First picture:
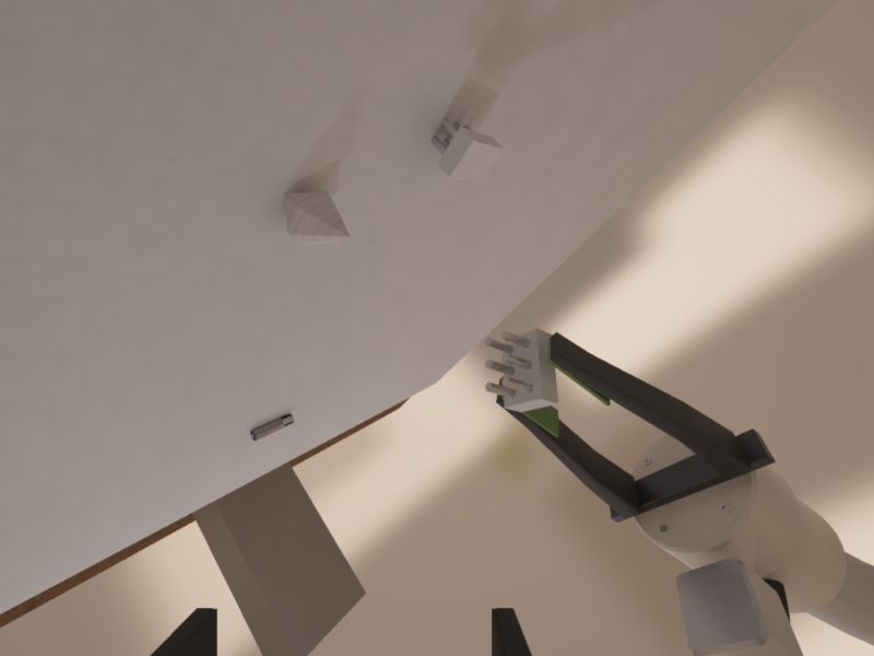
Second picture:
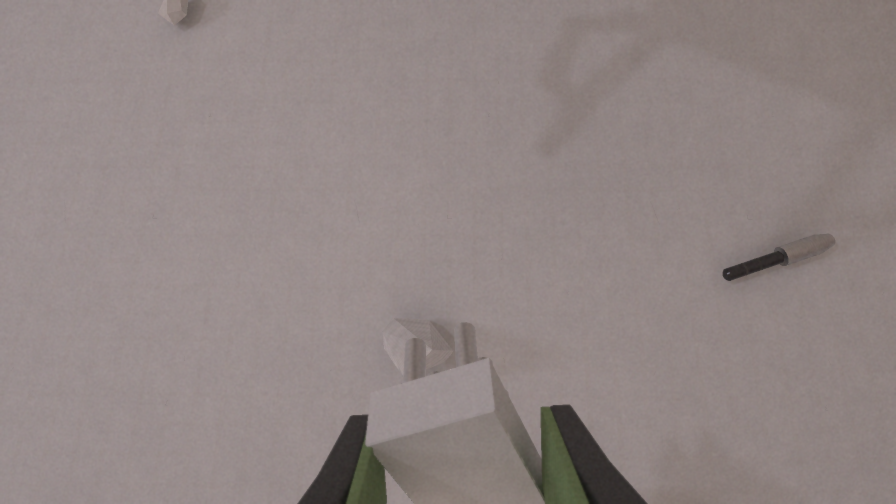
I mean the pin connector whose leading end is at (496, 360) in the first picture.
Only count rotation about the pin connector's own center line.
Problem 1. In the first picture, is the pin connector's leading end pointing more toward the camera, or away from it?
toward
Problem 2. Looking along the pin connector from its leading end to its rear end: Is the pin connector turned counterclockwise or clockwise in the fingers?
clockwise
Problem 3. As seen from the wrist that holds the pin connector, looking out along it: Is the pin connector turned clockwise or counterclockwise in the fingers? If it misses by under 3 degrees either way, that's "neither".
counterclockwise
